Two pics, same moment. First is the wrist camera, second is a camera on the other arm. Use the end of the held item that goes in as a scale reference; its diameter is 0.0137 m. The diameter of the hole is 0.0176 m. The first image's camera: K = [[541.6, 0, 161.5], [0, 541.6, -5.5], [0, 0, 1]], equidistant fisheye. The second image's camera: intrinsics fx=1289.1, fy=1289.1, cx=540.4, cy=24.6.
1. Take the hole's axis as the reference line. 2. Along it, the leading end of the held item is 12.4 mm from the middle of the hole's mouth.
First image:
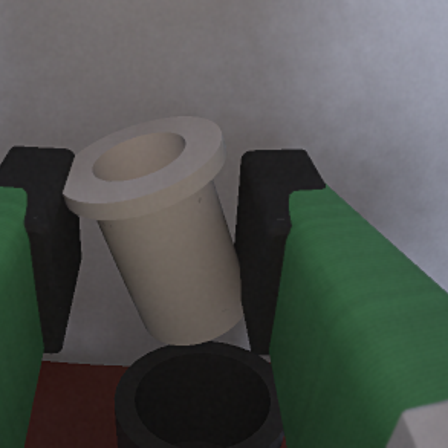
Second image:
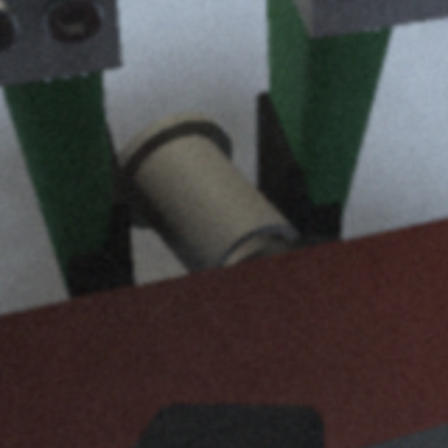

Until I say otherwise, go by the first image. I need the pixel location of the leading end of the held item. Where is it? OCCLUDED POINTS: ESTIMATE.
(195, 306)
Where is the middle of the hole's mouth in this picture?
(202, 398)
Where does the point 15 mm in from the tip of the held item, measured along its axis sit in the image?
(160, 213)
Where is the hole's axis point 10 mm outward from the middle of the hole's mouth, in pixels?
(207, 349)
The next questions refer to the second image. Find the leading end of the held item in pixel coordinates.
(254, 266)
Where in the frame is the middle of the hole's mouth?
(289, 304)
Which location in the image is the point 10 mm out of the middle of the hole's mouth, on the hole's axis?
(268, 247)
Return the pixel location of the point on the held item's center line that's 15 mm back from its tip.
(196, 199)
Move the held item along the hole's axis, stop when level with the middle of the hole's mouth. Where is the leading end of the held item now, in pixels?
(279, 337)
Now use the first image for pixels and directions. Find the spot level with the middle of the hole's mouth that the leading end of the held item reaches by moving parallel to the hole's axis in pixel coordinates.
(191, 369)
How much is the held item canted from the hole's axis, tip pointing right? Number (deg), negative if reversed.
18
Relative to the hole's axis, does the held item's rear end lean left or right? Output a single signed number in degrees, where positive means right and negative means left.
-18
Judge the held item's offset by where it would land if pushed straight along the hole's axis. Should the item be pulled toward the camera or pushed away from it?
pulled
